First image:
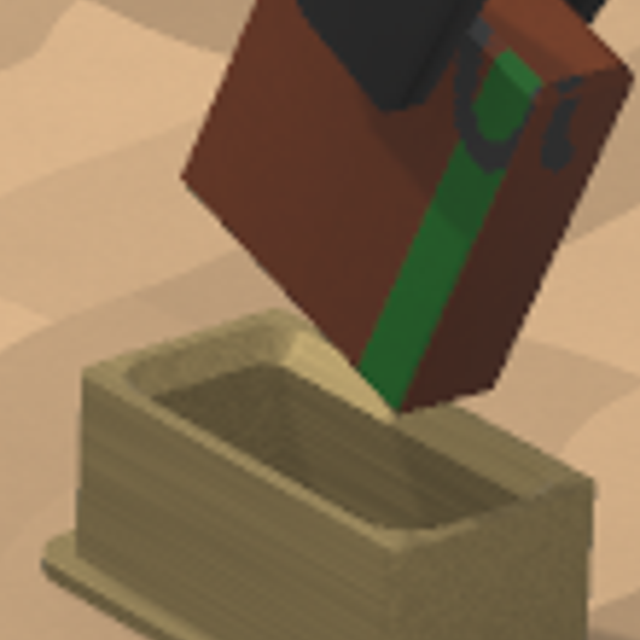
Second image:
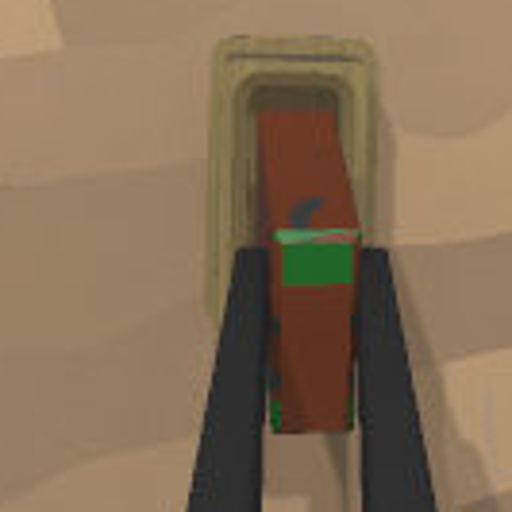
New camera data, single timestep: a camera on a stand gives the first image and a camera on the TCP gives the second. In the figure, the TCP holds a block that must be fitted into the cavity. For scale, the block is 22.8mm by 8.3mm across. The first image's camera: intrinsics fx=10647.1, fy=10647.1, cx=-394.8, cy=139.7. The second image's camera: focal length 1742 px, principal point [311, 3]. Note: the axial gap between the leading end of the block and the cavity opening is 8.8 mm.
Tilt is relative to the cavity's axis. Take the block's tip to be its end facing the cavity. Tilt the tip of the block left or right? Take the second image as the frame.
Right
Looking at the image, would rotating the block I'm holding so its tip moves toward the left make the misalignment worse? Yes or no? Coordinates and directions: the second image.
Yes
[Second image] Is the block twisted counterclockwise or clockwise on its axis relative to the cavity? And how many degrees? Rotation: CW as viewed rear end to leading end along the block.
2 degrees counterclockwise
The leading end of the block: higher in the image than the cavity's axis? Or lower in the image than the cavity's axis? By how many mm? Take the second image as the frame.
1.0 mm higher
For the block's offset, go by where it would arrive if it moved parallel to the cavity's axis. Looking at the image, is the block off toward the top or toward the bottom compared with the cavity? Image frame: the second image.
It's off toward the top of the image.
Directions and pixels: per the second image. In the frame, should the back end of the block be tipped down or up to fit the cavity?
up
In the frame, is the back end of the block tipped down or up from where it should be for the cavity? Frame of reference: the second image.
down
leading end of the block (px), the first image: [332, 291]
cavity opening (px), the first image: [336, 426]
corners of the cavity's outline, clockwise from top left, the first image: [140, 375], [272, 334], [535, 479], [401, 523]
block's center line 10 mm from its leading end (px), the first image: [386, 169]
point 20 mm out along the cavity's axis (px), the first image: [350, 130]
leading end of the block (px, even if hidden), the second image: [293, 200]
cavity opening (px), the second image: [292, 197]
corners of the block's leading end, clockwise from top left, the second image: [262, 113], [327, 111], [323, 284], [261, 286]
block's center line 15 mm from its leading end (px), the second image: [305, 274]
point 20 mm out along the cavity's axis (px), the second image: [294, 226]
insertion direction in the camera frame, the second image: [-0.02, -0.04, 1.00]
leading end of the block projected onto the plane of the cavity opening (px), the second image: [292, 189]
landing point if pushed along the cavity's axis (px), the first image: [326, 421]
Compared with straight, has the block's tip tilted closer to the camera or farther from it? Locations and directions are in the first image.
Farther from the camera.
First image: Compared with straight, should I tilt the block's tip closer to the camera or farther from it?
Closer to the camera.
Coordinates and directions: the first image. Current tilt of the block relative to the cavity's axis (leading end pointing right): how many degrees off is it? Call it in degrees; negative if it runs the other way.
-17
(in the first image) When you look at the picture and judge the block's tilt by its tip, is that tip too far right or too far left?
The tip is too far left.
